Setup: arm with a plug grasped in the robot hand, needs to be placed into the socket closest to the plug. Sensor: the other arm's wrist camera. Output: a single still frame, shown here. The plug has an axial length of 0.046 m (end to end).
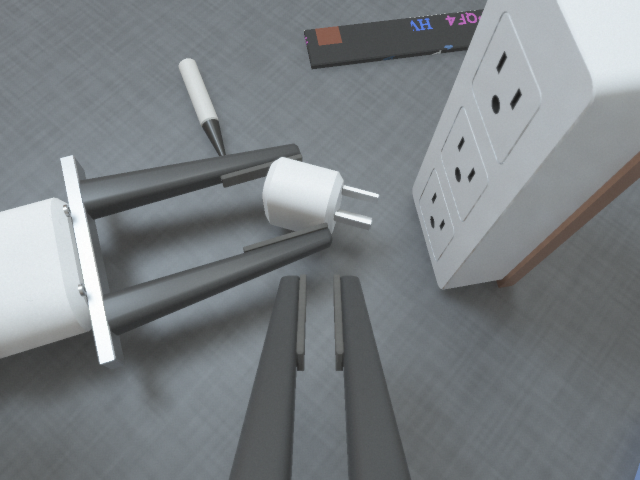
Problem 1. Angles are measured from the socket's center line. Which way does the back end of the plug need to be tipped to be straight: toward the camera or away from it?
The back end needs to be tipped toward the camera.

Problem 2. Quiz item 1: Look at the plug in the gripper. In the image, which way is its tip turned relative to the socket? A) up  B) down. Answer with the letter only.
B

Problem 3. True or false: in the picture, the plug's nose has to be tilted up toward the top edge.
True

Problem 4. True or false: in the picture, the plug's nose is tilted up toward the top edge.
False

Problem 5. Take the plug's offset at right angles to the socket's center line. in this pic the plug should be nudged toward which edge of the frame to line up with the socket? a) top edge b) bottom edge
b
